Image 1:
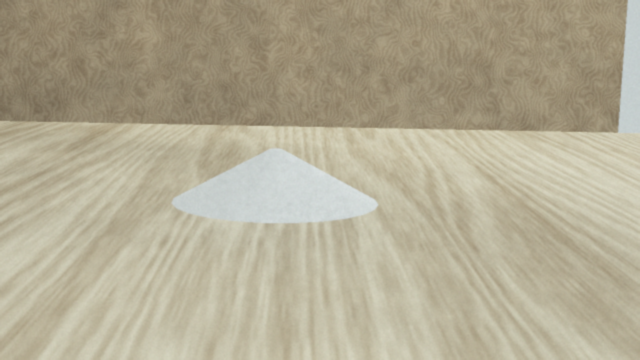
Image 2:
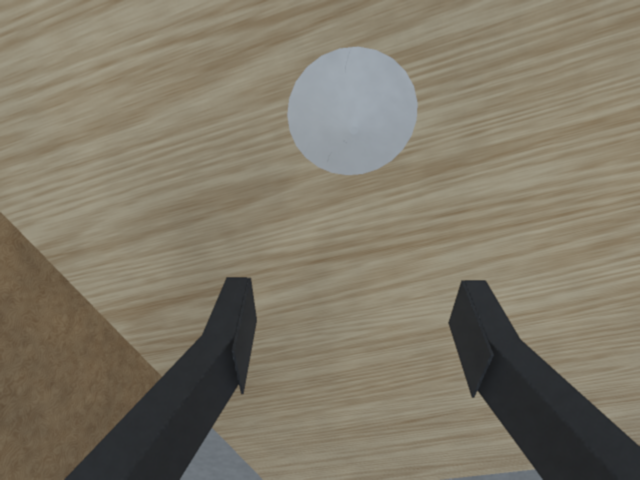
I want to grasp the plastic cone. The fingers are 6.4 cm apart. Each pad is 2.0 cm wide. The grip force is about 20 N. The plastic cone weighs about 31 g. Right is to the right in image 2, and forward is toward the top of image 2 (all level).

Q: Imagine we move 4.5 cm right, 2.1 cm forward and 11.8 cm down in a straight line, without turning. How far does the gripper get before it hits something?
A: All the way
